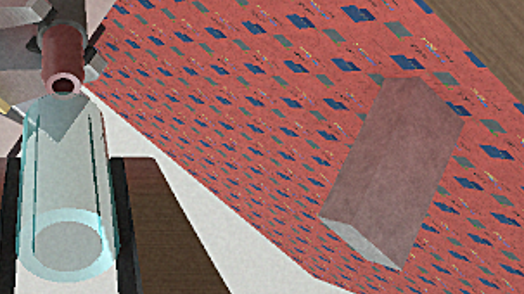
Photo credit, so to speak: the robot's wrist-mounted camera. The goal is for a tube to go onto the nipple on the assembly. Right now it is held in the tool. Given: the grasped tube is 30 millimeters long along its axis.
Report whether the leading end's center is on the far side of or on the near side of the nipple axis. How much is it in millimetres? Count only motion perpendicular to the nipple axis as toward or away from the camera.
6.6 mm to the near side

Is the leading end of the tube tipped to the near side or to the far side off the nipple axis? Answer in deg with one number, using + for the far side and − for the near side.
6.3

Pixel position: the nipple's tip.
(63, 86)

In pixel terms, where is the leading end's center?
(63, 124)

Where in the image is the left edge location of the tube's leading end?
(23, 125)

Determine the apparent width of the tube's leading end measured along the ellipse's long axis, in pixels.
81

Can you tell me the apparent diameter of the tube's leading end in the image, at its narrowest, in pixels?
65

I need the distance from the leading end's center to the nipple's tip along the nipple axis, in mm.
19.1

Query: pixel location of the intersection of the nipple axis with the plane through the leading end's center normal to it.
(63, 148)

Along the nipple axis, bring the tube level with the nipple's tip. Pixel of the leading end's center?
(62, 64)
